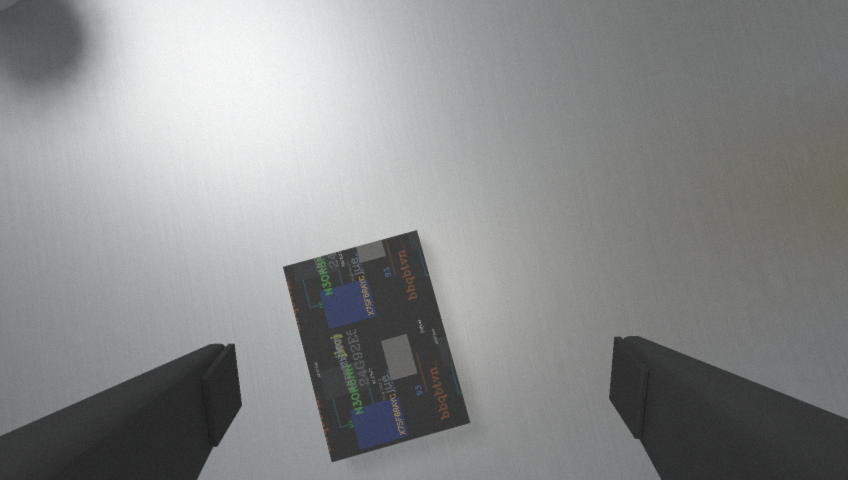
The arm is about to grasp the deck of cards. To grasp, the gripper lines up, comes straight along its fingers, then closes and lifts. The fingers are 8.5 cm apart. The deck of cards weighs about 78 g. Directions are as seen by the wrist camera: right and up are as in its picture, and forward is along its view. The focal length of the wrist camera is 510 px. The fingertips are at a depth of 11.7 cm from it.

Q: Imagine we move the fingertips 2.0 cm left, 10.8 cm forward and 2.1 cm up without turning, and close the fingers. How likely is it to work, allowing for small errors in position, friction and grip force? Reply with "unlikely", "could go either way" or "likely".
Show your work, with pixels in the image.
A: Open fingertips: (283, 262) and (476, 258)
Their height above the table: 2.2 cm
Way in: clear.
Between the pads: nothing. They close 0.2 cm short of it.
Answer: unlikely

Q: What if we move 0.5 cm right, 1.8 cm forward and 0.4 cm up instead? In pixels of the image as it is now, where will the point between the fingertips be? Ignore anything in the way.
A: (444, 339)

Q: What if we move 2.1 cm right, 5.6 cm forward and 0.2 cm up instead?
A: (486, 321)

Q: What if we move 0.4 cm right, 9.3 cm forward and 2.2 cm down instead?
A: (434, 365)

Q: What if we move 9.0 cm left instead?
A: (32, 371)

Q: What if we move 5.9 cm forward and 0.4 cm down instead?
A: (424, 337)

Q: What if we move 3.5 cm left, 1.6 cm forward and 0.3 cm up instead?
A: (288, 344)

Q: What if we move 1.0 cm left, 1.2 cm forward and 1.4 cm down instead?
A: (385, 416)

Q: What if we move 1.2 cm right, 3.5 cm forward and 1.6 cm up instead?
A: (465, 287)
